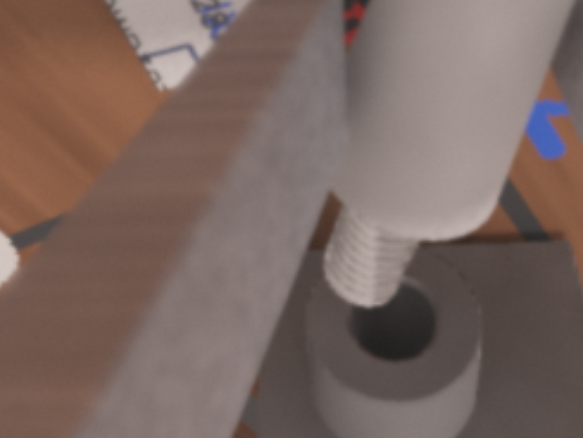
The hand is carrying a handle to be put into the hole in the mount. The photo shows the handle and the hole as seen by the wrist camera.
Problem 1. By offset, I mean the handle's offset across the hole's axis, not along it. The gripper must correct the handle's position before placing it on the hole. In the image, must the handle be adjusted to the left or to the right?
To the right

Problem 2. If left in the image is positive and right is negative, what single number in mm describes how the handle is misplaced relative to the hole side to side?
+4.1 mm

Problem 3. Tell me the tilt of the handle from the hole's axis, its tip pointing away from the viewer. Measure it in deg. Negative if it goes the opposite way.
-2.4

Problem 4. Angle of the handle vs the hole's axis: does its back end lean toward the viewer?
no

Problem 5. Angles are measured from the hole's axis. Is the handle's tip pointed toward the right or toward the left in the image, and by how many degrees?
Toward the left, 15.2°

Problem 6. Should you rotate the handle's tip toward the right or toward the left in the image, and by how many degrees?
Toward the right, 15.2°

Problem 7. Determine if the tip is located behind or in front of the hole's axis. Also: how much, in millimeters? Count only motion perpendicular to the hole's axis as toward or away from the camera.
in front, 2.3 mm

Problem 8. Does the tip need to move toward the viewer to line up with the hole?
no
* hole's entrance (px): (393,316)
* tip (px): (360,271)
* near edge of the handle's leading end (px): (360,306)
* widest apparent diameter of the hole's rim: 86 px
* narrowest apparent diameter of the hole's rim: 78 px
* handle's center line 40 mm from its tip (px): (460,25)
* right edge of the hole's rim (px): (436,317)
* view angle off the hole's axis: 32.1°
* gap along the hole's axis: 13.1 mm
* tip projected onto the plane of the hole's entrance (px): (362,331)
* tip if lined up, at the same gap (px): (393,255)
